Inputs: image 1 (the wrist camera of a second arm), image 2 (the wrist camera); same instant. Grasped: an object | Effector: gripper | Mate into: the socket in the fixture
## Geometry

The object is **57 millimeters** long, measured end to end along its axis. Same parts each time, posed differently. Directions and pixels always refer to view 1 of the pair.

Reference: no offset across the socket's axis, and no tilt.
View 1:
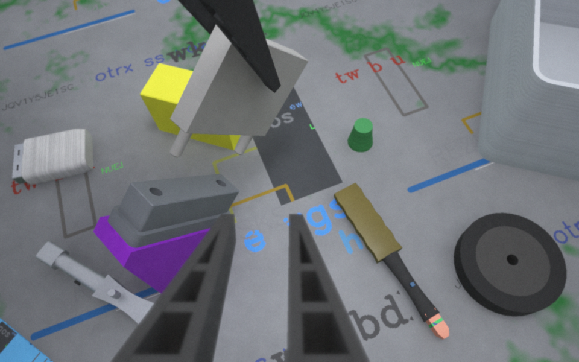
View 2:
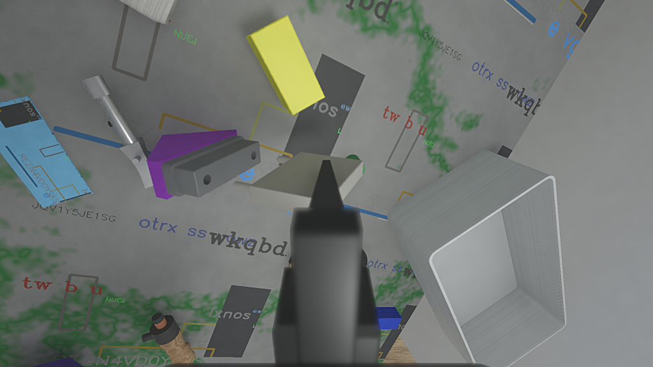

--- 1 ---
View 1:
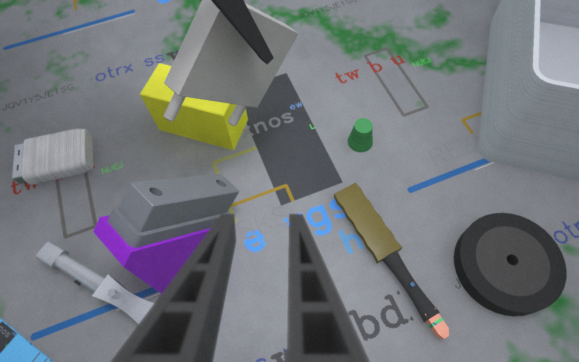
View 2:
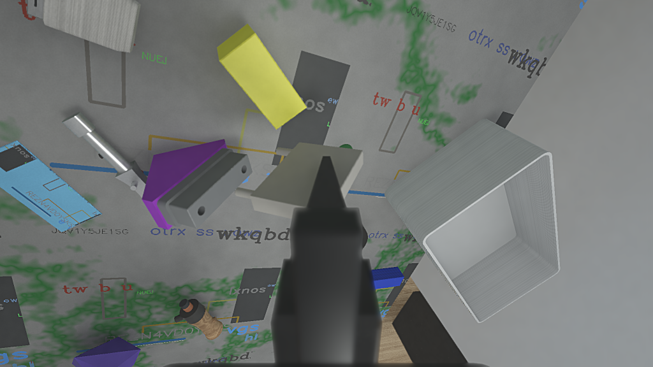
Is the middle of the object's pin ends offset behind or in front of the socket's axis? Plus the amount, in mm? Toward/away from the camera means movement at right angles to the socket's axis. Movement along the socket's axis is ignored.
Behind, 14.0 mm
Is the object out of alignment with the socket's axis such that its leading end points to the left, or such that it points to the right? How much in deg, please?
0.0 degrees
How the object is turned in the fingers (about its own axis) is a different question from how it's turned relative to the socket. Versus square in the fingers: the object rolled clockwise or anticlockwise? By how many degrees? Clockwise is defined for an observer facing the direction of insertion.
Anticlockwise, 12.8 degrees

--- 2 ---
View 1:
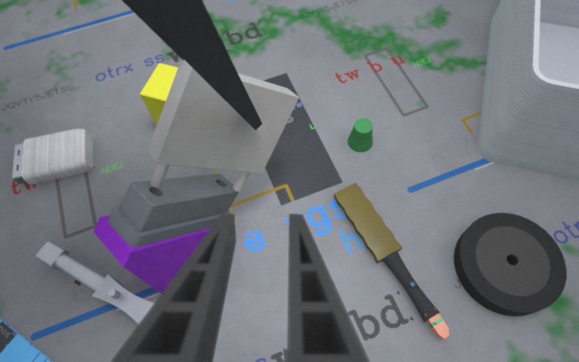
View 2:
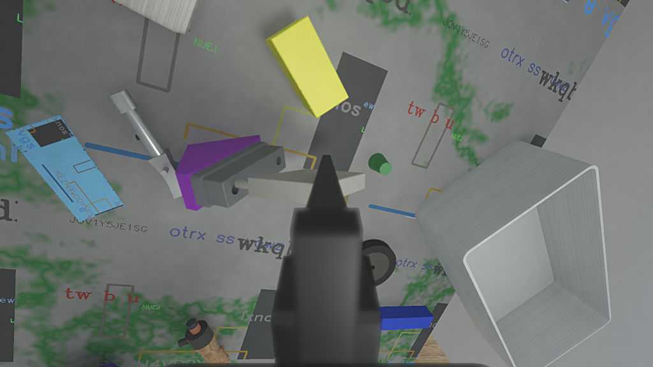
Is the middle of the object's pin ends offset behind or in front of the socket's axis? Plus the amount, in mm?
In front, 1.4 mm
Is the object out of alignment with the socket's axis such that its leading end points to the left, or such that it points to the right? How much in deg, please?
Right, 4.7 degrees
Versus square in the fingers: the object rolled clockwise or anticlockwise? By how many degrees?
Clockwise, 14.8 degrees

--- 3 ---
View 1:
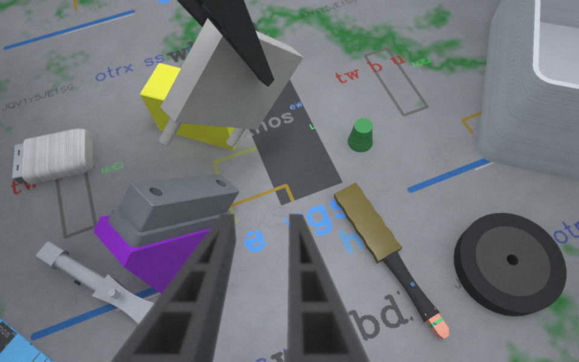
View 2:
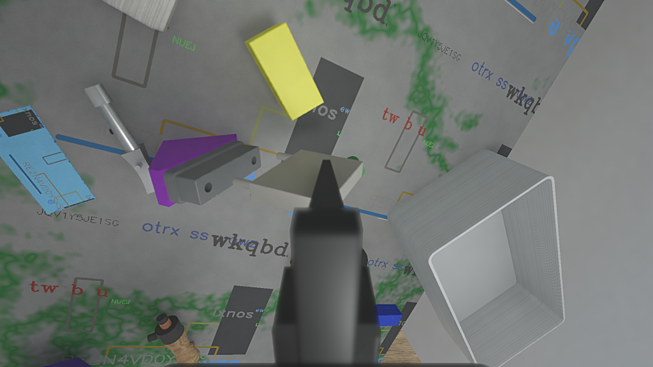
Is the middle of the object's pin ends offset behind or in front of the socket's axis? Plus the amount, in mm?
Behind, 3.8 mm
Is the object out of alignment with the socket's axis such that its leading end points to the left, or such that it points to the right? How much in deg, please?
Left, 2.7 degrees
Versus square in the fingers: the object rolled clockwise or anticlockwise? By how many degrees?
0.0 degrees
